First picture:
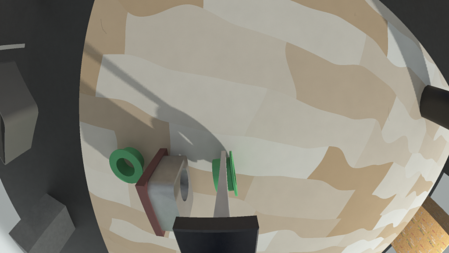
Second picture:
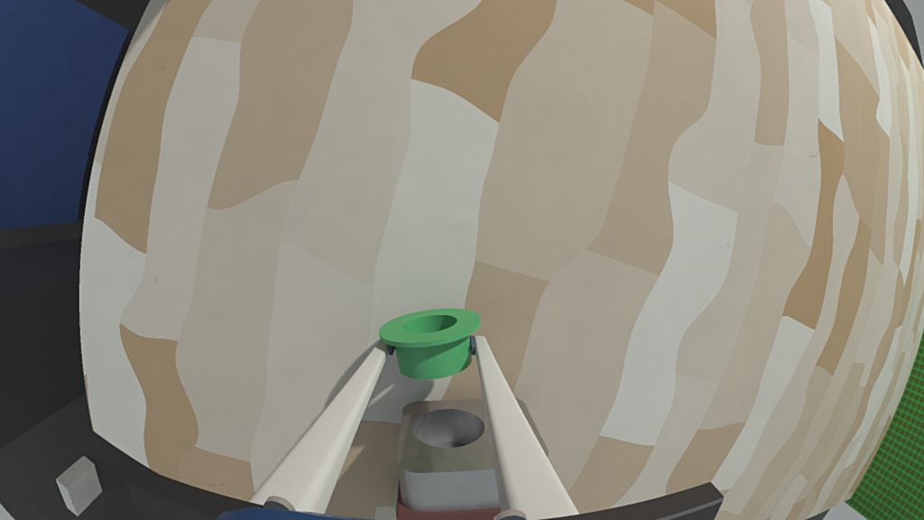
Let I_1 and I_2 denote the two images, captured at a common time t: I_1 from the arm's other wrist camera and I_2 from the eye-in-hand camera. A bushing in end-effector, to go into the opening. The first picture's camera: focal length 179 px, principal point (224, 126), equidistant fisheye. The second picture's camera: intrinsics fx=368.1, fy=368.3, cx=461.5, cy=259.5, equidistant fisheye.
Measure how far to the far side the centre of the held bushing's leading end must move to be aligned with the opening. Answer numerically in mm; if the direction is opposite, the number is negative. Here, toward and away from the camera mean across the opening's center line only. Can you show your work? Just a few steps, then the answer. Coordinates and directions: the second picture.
The second picture: leading end at (435, 362), opening at (448, 426)
The first picture: leading end at (215, 175), opening at (184, 184)
Let g be the gap along the axis, d the offset away from the second picture's camera, and s the offset to the right in the second picture
s ≈ -5.3 mm
In the second picture it looks 29.8 mm out along the axis: 0.83 g + 0.55 d + 0.01 s = 29.8
In the first picture it looks -8.5 mm across the axis (down is positive): -0.6 d + 0.8 s = -8.5
Solving: g = 31.3 mm, d = 7.1 mm
So: -7.1
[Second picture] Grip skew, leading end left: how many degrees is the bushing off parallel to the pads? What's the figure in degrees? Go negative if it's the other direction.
-7
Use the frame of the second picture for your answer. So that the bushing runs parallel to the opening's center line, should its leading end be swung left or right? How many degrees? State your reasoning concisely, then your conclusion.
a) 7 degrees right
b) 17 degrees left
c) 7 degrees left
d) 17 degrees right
Leading end at (435, 362)
10 mm back along its center line: (432, 343)
If it were straight, that would be at (434, 342)
The difference has a component of 2.6 px left
At about 2.2 px/mm, that's 2.6 / 2.2 = 1.2 mm
Its tail end leans asin(1.2 / 10) = 7° that way, so its leading end points right
So: c
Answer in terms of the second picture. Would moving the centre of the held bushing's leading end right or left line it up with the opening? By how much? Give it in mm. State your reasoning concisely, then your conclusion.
Leading end at (435, 362), opening at (448, 426)
Gap along the axis ≈ 31.1 mm
Pushed straight in, it lands at (437, 419)
Its miss has a component of 11.0 px left
Scale that way ≈ 2.07 px/mm
Offset = 11.0 / 2.07 = 5.3 mm
So: 5.3 mm right
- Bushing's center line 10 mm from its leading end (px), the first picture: (225, 174)
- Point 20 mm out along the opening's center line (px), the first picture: (204, 184)
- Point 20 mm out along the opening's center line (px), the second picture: (447, 390)
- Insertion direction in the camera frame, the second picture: [0.00, 0.99, 0.13]
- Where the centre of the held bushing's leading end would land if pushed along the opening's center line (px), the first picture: (185, 176)
